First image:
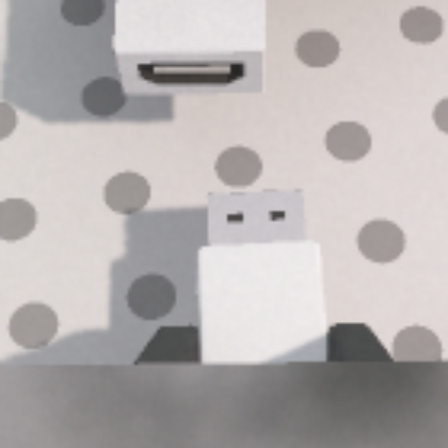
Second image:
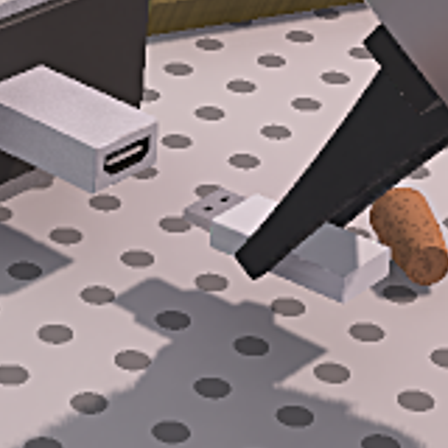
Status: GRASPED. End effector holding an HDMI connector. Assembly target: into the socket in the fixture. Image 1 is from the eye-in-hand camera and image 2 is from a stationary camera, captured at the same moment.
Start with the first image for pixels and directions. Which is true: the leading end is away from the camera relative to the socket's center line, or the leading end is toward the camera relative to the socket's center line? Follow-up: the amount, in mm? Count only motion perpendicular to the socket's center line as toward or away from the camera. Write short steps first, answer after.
The first image: leading end at [254, 197], socket at [192, 73]
The second image: leading end at [201, 206], socket at [127, 156]
Let g be the gap along the axis, d the offset away from the first image's camera, and s the offset to the right in the first image
s ≈ 9.3 mm
In the first image it looks 17.9 mm out along the axis: 0.84 g + 0.54 d - 0.02 s = 17.9
In the second image it looks 3.0 mm across the axis (down is positive): 0.84 d - 0.54 s = 3.0
Solving: g = 15.4 mm, d = 9.6 mm
Final answer: away, 9.6 mm
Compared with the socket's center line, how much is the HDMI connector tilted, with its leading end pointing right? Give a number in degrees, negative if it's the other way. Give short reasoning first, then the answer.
Leading end at [254, 197]
20 mm back along its center line: [262, 323]
If it were straight, that would be at [256, 325]
The difference has a component of 6.0 px right
At about 7.09 px/mm, that's 6.0 / 7.09 = 0.8 mm
Its tail end leans asin(0.8 / 20) = 2° that way, so its leading end points left
Final answer: -2
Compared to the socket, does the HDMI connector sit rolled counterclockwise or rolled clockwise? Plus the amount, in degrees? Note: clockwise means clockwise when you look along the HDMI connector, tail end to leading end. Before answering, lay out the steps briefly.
Across its leading end, its midline runs from [207, 200] to [302, 195]
Matched to the socket, that would run from [207, 200] to [302, 195]
So it's rolled about 0°
Final answer: 0 degrees
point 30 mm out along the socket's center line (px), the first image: [188, 263]
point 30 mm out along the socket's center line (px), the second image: [228, 204]
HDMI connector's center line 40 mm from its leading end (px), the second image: [346, 267]
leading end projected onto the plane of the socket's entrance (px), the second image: [150, 182]
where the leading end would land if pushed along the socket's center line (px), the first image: [254, 108]
